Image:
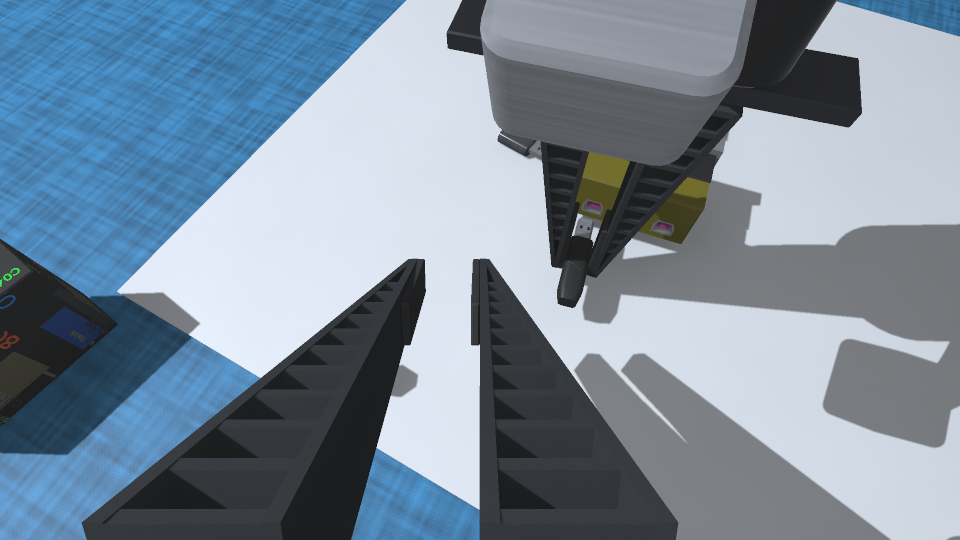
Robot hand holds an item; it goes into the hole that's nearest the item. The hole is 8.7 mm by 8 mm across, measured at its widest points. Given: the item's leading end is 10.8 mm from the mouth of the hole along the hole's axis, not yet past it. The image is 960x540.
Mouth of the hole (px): (592, 207)

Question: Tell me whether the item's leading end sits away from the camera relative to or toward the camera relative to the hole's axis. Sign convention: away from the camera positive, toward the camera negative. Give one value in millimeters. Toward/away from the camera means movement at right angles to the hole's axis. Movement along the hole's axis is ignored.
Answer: -0.9
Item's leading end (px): (585, 222)
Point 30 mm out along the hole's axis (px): (576, 255)
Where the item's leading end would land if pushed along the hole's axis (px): (591, 205)

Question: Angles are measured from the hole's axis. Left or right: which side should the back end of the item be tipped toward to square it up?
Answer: Left

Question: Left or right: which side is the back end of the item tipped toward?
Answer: Right
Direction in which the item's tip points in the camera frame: [0.28, -0.85, 0.44]
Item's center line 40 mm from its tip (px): (569, 293)

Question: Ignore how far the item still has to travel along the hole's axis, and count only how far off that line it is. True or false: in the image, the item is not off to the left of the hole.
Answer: False

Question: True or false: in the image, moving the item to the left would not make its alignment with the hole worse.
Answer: False
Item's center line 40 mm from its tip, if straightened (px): (563, 290)

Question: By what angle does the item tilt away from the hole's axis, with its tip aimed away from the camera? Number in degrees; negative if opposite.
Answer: -2

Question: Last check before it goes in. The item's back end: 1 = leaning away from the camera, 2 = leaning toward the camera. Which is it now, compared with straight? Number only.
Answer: 1
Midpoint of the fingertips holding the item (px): (576, 261)
